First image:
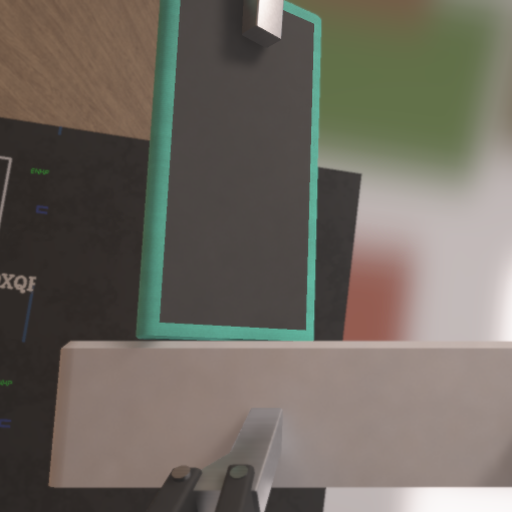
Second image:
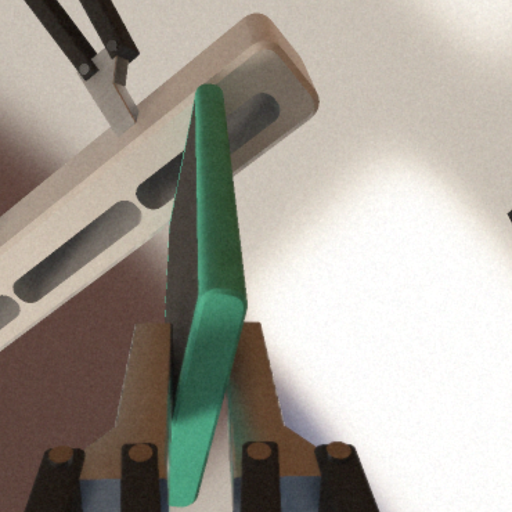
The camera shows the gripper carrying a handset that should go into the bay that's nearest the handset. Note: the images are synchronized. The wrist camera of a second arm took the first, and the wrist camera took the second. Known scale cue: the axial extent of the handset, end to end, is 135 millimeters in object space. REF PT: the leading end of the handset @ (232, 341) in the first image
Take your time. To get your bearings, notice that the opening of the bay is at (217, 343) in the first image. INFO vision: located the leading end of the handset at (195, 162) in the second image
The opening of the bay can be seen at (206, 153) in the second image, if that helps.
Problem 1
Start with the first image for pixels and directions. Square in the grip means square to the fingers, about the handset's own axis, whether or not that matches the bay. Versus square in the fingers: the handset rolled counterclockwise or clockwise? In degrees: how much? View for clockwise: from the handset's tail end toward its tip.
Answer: Clockwise, 12°

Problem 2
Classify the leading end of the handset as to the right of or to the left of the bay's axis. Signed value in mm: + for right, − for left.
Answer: 5

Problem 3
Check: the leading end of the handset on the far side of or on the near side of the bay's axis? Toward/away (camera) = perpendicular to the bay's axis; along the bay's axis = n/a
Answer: Near side

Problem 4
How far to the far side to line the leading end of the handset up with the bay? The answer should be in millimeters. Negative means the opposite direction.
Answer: 2

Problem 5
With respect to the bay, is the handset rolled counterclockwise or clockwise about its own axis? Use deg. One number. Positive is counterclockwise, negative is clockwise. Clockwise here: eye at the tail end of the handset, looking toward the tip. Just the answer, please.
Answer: 39
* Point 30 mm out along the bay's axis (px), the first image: (221, 260)
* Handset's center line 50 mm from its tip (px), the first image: (238, 204)
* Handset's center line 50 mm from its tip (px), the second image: (196, 225)
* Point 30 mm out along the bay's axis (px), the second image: (207, 187)
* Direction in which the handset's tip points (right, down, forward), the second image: [-0.01, -0.45, 0.89]
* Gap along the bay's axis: 1 mm
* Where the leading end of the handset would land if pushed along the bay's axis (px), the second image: (195, 161)
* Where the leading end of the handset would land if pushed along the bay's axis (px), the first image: (232, 343)
